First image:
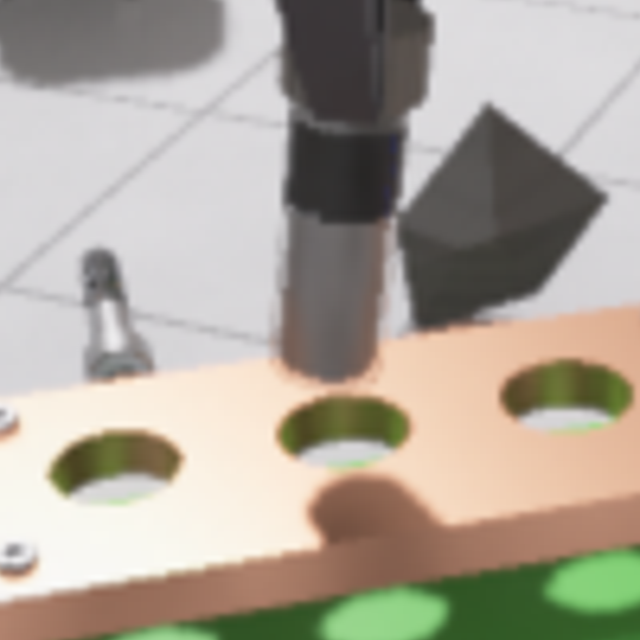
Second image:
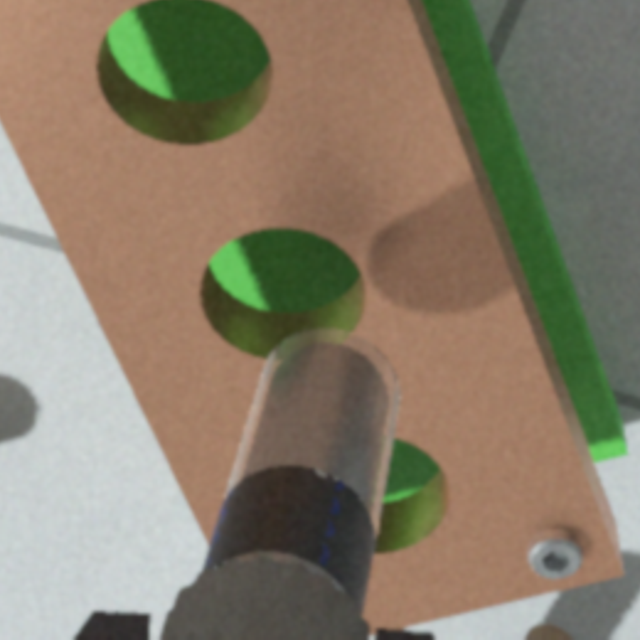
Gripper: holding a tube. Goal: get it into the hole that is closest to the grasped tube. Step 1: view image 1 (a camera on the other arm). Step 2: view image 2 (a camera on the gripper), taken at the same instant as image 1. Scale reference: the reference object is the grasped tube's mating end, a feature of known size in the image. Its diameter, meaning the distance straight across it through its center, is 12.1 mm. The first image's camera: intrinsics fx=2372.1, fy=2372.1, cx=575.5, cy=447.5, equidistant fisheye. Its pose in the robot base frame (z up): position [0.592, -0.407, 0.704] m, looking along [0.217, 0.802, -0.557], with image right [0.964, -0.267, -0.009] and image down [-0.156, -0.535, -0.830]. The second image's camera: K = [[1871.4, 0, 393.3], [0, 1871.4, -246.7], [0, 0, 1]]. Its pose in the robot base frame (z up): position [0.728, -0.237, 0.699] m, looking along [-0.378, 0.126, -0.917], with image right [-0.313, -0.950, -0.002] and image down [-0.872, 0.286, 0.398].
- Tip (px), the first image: (325, 369)
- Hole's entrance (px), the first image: (343, 430)
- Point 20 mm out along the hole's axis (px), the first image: (331, 270)
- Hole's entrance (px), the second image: (283, 295)
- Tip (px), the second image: (331, 384)
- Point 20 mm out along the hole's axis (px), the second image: (269, 458)
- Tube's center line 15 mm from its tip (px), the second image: (304, 497)
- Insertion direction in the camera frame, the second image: [0.00, -0.40, 0.92]
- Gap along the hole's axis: 10.7 mm
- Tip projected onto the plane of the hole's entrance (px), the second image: (335, 300)
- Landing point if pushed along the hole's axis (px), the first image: (332, 454)
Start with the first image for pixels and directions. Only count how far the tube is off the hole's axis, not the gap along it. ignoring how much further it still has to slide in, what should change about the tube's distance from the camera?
make it farther
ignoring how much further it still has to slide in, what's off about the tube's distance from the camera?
it's too close
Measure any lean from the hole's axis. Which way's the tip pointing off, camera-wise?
Toward the camera.
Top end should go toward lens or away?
toward
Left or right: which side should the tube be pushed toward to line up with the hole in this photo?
right
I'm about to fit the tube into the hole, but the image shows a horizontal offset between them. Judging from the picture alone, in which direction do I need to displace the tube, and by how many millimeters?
Right, 1.4 mm.
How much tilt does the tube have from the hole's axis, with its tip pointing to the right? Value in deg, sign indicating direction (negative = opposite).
-9
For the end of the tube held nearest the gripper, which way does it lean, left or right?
right
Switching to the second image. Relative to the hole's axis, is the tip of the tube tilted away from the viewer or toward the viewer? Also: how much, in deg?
7° away
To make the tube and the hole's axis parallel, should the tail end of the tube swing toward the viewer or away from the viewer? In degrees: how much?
7° away
